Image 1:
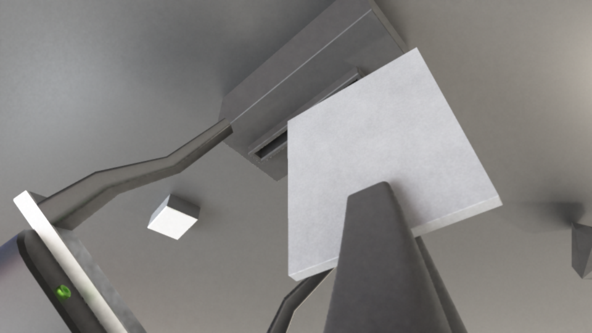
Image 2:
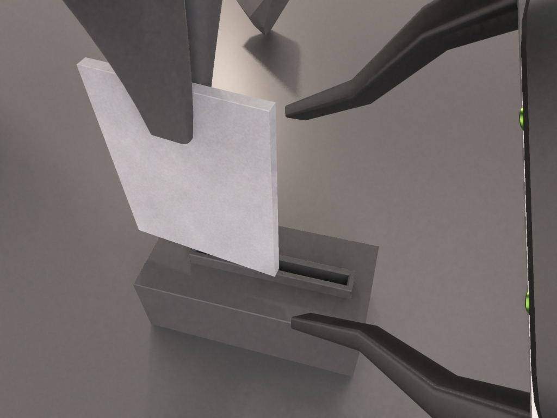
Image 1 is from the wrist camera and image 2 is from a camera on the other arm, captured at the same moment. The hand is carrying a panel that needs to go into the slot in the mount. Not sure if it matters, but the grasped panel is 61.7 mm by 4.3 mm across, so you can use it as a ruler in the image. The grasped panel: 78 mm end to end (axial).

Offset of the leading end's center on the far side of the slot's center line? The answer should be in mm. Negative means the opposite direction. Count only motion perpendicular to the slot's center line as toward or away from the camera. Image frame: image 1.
-15.4
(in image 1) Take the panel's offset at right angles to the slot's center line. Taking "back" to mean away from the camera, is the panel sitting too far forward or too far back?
too far forward
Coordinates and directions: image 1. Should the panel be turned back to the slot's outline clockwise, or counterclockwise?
counterclockwise
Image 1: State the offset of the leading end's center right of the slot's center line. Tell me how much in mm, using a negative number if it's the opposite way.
21.5
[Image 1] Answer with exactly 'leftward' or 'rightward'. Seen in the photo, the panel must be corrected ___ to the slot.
leftward
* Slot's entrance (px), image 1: [304, 123]
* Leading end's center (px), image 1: [349, 90]
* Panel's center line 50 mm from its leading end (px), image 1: [368, 172]
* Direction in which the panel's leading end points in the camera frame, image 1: [-0.02, -0.69, 0.72]
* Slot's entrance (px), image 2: [270, 262]
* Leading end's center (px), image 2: [206, 248]
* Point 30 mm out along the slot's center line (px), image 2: [268, 213]
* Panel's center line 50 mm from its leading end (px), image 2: [186, 156]
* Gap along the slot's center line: 2.1 mm
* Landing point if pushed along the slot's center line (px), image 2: [207, 251]
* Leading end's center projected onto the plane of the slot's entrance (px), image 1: [349, 87]
